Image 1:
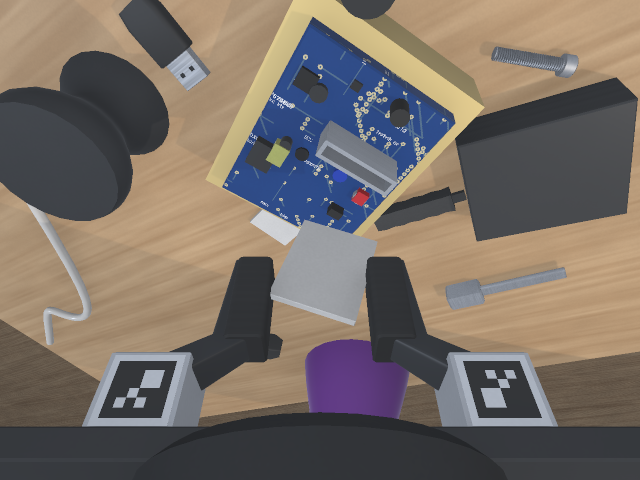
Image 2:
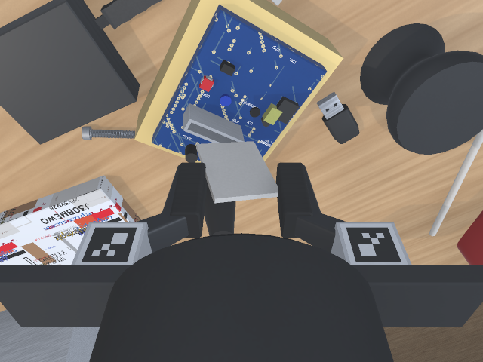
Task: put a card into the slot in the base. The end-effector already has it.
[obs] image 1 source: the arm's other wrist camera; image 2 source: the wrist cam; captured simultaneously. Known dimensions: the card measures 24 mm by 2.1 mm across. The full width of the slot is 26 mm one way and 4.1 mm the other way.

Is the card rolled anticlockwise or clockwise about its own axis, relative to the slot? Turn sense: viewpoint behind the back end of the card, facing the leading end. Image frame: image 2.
anticlockwise
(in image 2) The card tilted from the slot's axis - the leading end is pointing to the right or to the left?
left
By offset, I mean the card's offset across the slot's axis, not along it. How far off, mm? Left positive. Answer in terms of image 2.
-4 mm
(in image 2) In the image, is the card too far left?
No
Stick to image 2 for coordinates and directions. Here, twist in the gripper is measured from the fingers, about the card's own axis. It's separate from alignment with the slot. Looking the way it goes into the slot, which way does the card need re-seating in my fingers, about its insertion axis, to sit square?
Counterclockwise
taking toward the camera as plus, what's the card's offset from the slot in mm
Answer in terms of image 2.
+10 mm
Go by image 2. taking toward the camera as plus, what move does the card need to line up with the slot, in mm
-10 mm
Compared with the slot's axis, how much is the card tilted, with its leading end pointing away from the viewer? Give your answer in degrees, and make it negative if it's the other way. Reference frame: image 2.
-1
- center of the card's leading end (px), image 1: (340, 232)
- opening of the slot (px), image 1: (357, 169)
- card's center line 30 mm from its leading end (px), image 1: (313, 304)
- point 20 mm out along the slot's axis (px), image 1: (353, 206)
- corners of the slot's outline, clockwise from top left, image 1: (327, 145), (391, 184), (384, 192), (320, 154)
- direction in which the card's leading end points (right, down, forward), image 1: [0.28, -0.65, 0.71]
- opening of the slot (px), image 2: (214, 136)
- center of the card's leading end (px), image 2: (225, 144)
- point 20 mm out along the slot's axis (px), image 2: (217, 163)
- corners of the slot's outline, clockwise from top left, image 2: (191, 122), (240, 143), (236, 149), (187, 129)
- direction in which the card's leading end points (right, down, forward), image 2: [-0.28, -0.65, 0.71]
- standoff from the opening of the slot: 21 mm
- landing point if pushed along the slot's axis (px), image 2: (221, 117)
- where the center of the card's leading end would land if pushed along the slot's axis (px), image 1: (345, 193)
